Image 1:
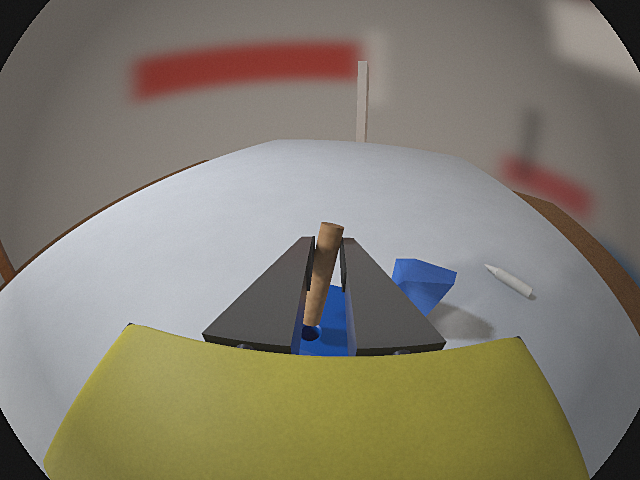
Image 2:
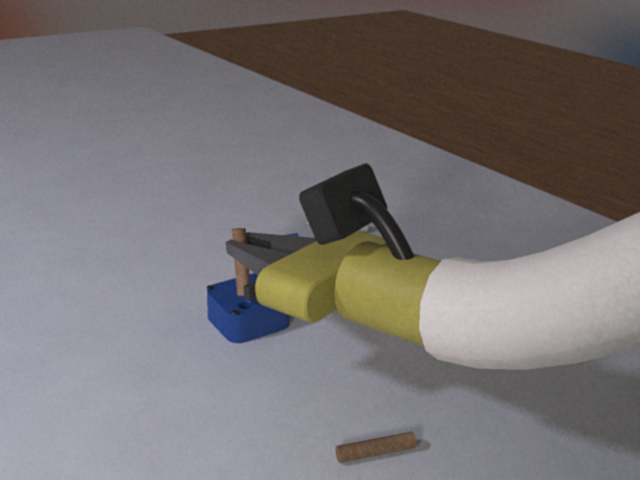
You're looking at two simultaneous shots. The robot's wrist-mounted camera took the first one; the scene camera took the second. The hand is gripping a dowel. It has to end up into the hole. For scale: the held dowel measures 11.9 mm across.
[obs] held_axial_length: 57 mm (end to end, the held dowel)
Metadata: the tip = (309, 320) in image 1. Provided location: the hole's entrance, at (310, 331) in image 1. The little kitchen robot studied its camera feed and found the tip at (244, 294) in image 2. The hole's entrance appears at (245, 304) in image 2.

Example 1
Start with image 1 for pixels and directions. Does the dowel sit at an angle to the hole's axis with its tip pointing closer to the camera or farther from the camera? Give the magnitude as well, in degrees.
Closer, 17 degrees
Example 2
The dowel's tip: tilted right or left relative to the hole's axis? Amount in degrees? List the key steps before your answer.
Tip at (309, 320)
50 mm back along its center line: (329, 238)
If it were straight, that would be at (307, 249)
The difference has a component of 24.5 px right
At about 2.11 px/mm, that's 24.5 / 2.11 = 11.6 mm
Its rear end leans asin(11.6 / 50) = 13° that way, so its tip points left
Answer: Left, 13 degrees
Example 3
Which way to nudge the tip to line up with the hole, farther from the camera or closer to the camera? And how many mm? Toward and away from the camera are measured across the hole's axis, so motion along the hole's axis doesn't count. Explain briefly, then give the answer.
Image 1: tip at (309, 320), hole at (310, 331)
Image 2: tip at (244, 294), hole at (245, 304)
Let g be the gap along the axis, d the offset away from image 1's camera, and s the offset to the right in image 1
s ≈ 0.2 mm
In image 1 it looks 6.9 mm out along the axis: 0.58 g + 0.82 d = 6.9
In image 2 it looks 8.9 mm out along the axis: 0.85 g + 0.33 d + 0.41 s = 8.9
Solving: g = 9.8 mm, d = 1.5 mm
Answer: Closer, 1.5 mm
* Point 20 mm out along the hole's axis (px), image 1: (309, 311)
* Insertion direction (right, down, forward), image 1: [0.00, 0.85, 0.52]
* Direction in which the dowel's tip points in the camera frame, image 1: [-0.21, 0.95, 0.23]
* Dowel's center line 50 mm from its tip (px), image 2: (239, 236)
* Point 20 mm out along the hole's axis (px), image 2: (245, 284)
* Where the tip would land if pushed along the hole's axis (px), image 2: (244, 303)
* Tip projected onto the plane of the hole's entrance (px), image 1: (310, 329)
